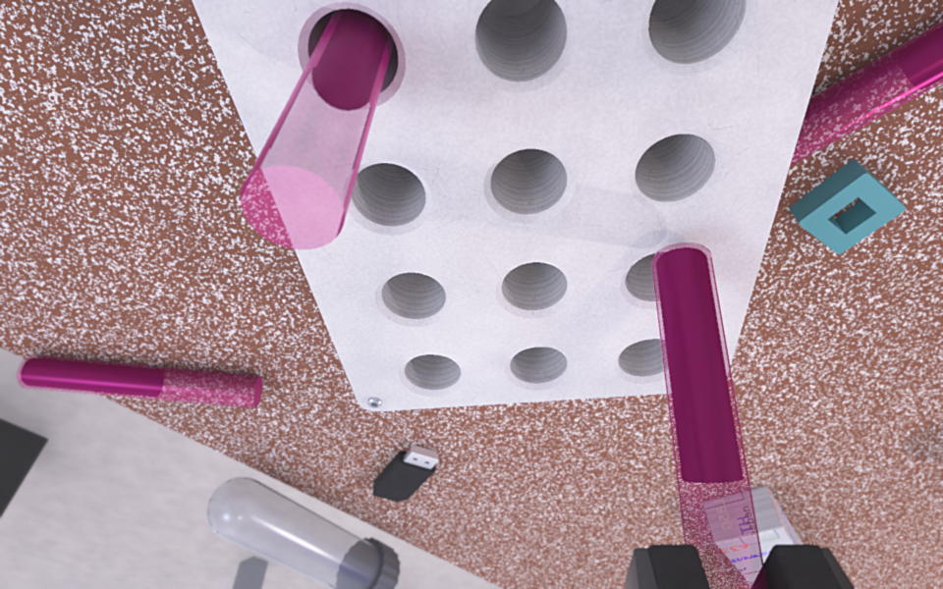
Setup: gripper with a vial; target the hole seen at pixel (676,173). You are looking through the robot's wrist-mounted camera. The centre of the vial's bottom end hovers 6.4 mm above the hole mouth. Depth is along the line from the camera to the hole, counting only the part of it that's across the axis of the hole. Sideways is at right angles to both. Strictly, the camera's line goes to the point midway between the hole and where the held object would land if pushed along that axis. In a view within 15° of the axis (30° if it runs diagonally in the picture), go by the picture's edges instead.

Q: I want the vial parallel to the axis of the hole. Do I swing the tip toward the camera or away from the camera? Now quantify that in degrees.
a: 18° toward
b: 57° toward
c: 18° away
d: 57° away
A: c

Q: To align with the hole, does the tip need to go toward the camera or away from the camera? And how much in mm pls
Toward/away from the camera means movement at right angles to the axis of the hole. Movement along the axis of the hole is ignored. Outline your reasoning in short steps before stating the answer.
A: Tip at (680, 255), hole at (676, 173)
Gap along the axis ≈ 6.4 mm
Pushed straight in, it lands at (673, 237)
Its miss has a component of 58.3 px away from the camera
Scale that way ≈ 3.43 px/mm
Offset = 58.3 / 3.43 = 17.0 mm
So: Toward, 17.0 mm

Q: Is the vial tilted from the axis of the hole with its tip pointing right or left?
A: Right
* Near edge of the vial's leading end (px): (673, 244)
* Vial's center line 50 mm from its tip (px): (712, 482)
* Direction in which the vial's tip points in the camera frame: [0.02, -0.91, 0.42]
